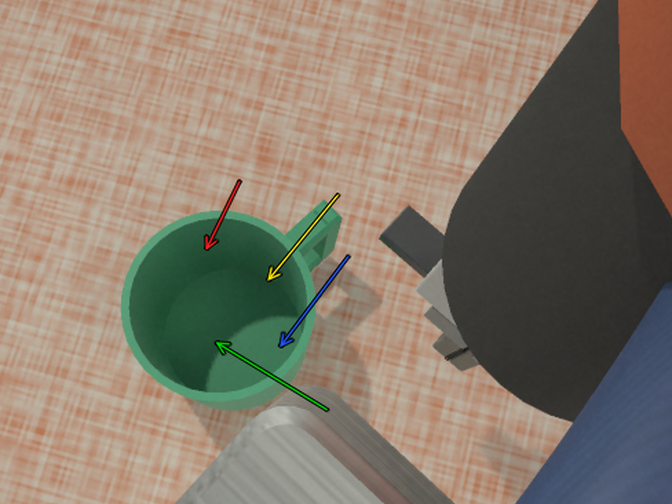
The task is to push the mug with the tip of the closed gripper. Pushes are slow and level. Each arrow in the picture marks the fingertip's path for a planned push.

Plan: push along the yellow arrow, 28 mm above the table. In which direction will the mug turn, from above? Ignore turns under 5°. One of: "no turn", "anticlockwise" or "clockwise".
no turn
